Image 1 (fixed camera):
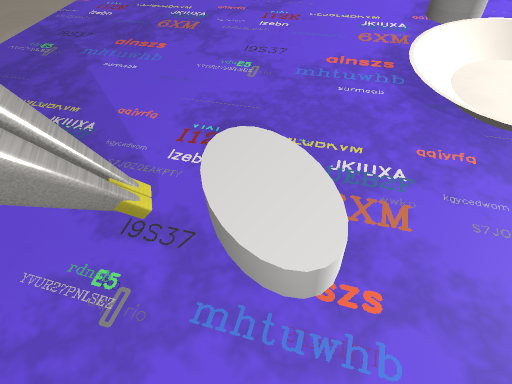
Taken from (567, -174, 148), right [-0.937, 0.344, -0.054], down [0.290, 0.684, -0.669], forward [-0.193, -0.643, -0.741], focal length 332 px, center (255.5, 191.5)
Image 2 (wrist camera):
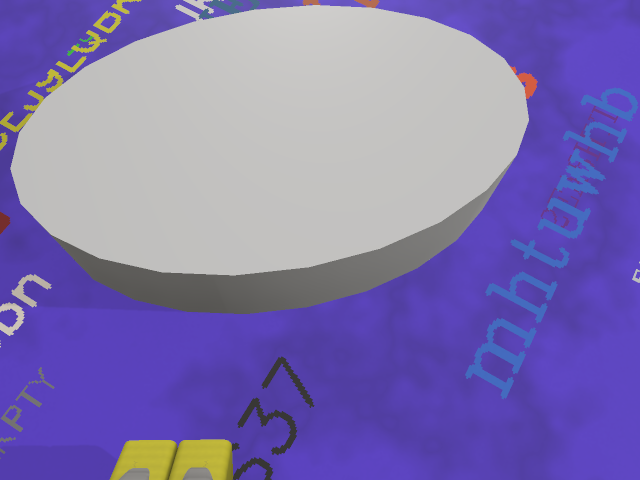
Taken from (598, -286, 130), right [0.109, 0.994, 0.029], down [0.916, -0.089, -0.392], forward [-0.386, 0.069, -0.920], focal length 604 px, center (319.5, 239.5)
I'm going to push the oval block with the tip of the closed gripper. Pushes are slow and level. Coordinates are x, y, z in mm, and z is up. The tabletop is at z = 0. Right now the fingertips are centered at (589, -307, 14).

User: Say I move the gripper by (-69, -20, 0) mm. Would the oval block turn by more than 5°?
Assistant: Yes.

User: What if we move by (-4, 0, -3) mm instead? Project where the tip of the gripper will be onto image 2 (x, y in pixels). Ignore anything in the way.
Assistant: (182, 436)

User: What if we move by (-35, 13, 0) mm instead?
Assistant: (242, 271)
